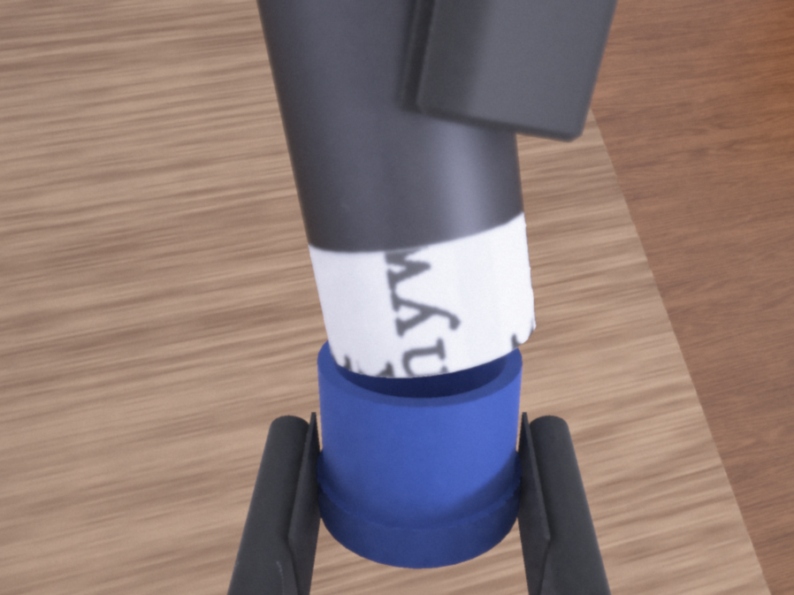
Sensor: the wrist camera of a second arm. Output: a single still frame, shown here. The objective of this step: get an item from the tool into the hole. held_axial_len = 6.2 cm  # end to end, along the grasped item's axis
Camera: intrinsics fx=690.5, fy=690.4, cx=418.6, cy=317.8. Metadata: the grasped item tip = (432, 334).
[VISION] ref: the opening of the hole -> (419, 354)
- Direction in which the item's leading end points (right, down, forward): [0.15, 0.93, 0.33]
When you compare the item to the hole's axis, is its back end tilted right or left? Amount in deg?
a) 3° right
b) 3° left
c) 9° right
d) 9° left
d
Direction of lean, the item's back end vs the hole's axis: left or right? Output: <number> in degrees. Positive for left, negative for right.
9
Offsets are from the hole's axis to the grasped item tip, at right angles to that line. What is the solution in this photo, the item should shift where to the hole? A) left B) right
A
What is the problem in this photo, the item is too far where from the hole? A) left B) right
B
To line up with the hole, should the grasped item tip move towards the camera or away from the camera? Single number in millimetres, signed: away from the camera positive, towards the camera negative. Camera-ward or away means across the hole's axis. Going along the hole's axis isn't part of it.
19.6
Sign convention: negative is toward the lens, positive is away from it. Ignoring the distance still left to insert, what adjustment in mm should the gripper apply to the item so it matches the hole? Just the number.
19.6
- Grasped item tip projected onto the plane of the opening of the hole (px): (431, 406)
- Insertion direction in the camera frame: [-0.01, 0.92, 0.40]
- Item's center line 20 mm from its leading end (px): (413, 212)
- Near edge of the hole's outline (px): (418, 398)
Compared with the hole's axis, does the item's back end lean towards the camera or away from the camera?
Away
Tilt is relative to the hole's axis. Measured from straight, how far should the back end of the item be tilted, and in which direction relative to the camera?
4°, toward the camera
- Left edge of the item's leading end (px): (332, 348)
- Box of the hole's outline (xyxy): [333, 319, 506, 398]
